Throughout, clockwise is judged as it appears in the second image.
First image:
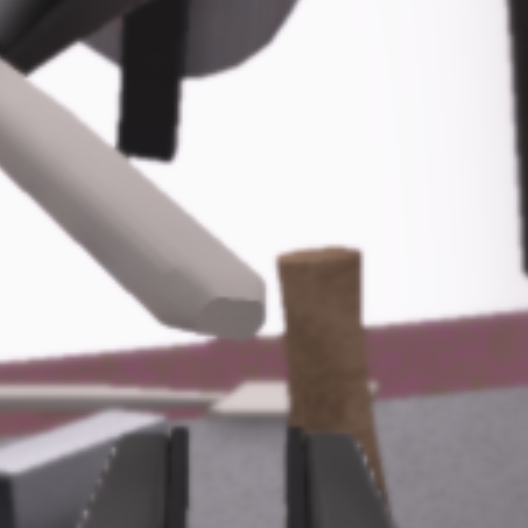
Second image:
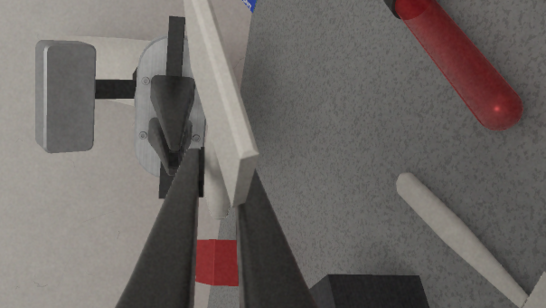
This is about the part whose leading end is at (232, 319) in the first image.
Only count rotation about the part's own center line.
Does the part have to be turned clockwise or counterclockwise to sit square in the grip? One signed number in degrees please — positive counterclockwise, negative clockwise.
-16
